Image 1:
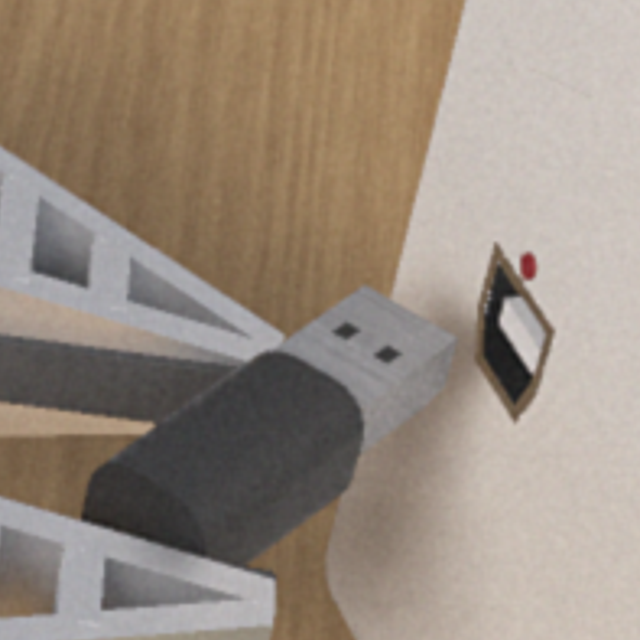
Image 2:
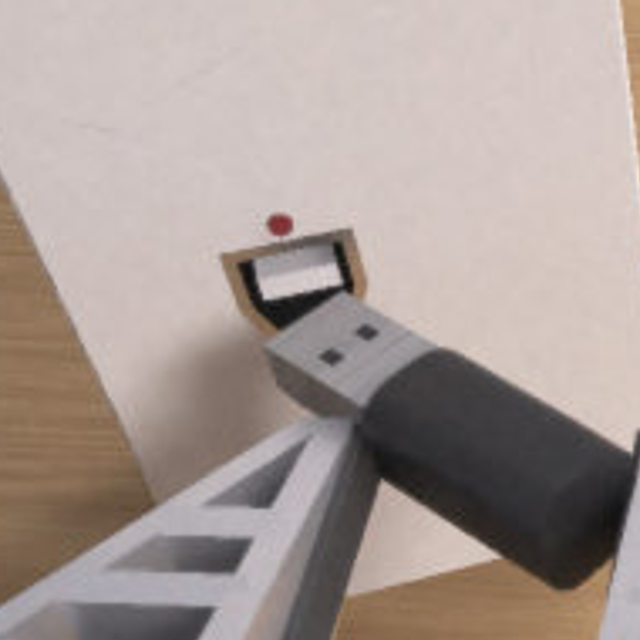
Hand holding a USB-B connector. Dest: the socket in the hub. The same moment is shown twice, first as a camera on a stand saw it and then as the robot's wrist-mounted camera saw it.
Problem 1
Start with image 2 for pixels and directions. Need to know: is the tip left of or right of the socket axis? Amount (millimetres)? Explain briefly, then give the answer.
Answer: Tip at (312, 351), socket at (301, 287)
Gap along the axis ≈ 8.3 mm
Pushed straight in, it lands at (300, 287)
Its miss has a component of 0.7 px left
Scale that way ≈ 12.61 px/mm
Offset = 0.7 / 12.61 = 0.1 mm
Answer: 0.1 mm left

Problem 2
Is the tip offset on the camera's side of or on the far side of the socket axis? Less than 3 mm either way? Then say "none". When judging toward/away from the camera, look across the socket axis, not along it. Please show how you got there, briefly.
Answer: Image 2: tip at (312, 351), socket at (301, 287)
Image 1: tip at (402, 349), socket at (510, 339)
Let g be the gap along the axis, d the offset away from image 2's camera, and s the offset to the right in image 2
s ≈ -0.1 mm
In image 2 it looks 5.0 mm out along the axis: 0.61 g + 0.79 d = 5.0
In image 1 it looks 7.5 mm out along the axis: 0.9 g + 0.32 d - 0.29 s = 7.5
Solving: g = 8.3 mm, d = -0.1 mm
Answer: none

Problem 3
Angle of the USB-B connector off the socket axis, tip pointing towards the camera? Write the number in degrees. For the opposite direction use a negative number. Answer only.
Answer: -4
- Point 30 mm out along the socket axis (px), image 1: (116, 381)
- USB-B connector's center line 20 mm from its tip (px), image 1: (235, 470)
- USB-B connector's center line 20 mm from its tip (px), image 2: (489, 458)
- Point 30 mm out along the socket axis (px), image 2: (351, 545)
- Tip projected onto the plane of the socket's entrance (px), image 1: (510, 338)
